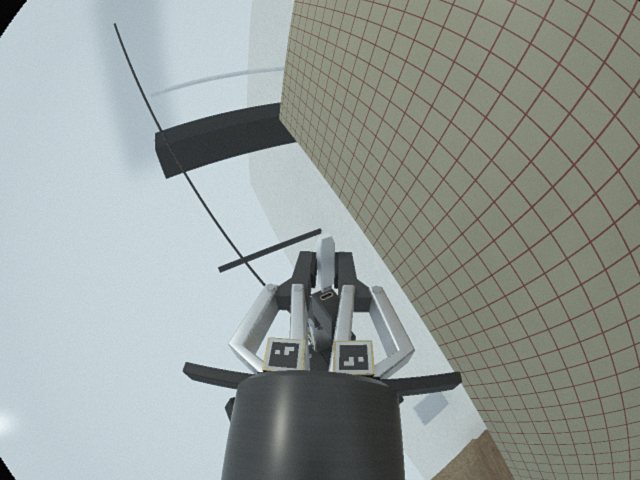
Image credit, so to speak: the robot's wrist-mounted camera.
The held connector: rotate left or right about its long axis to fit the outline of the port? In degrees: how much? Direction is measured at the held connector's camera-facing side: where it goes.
Unclear from this view: probably between 9 degrees left and 18 degrees right. I'd look again from closer, or from another side.
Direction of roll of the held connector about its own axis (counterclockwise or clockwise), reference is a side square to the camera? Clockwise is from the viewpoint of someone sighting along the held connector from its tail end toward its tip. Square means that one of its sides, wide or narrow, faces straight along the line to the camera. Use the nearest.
Counterclockwise
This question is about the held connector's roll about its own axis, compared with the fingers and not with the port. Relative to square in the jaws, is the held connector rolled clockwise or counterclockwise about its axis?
Counterclockwise
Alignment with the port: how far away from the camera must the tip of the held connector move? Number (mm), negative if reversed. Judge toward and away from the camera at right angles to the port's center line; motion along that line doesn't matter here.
2.0
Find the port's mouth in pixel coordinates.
[326, 296]
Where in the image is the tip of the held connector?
[326, 289]
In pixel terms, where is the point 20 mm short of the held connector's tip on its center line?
[326, 270]
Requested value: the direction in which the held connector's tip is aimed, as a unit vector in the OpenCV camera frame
[0.00, 0.77, 0.63]
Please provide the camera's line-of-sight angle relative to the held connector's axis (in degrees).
41
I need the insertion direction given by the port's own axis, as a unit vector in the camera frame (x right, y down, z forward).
[0.00, 0.77, 0.63]
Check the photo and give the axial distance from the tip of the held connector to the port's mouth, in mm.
9.4
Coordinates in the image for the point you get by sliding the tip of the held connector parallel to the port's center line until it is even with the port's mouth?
[326, 298]
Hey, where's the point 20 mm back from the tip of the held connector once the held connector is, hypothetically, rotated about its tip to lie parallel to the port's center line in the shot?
[326, 270]
